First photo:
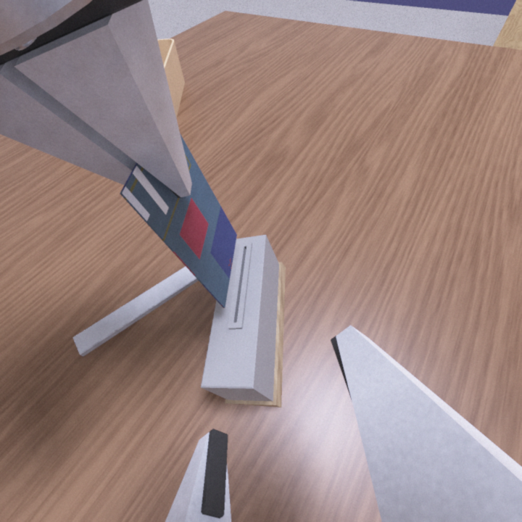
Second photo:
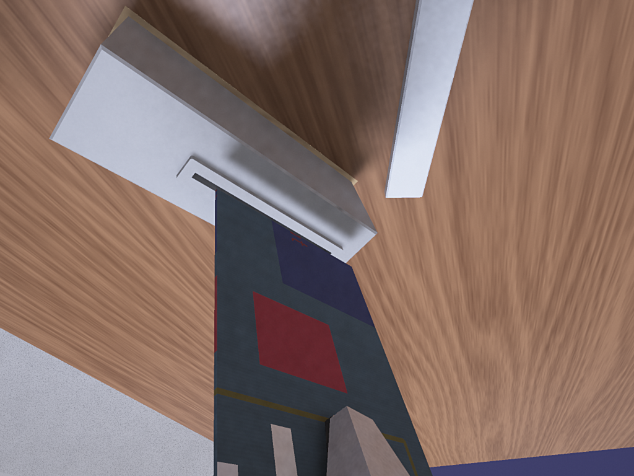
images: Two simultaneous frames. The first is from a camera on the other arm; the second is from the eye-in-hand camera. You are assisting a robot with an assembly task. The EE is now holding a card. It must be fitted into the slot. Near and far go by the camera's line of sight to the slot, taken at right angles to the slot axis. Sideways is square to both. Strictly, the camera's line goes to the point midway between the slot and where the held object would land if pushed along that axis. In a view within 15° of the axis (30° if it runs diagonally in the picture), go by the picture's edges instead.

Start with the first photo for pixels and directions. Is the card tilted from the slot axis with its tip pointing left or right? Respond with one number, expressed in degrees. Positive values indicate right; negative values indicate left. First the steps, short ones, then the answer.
Tip at (231, 268)
50 mm back along its center line: (191, 211)
If it were straight, that would be at (191, 212)
The difference has a component of 1.0 px right
At about 2.1 px/mm, that's 1.0 / 2.1 = 0.5 mm
Its rear end leans asin(0.5 / 50) = 1° that way, so its tip points left
Answer: -1
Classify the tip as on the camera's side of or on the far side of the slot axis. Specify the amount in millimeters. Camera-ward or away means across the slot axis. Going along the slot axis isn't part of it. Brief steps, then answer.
The first photo: tip at (231, 268), slot at (240, 280)
The second photo: tip at (291, 232), slot at (269, 219)
Let g be the gap along the axis, d the offset away from the first photo's camera, and s the offset to the right in the first photo
s ≈ -0.4 mm
In the first photo it looks 9.8 mm out along the axis: 0.62 g + 0.79 d = 9.8
In the second photo it looks 6.0 mm across the axis (right is positive): 0.99 d - 0.16 s = 6.0
Solving: g = 8.2 mm, d = 6.0 mm
Answer: far side, 6.0 mm
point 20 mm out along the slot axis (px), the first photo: (228, 263)
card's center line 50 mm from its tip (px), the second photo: (324, 372)
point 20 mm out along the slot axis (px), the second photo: (275, 259)
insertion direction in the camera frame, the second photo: [-0.19, -0.60, 0.77]
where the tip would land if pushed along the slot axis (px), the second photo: (287, 217)
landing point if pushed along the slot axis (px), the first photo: (235, 275)
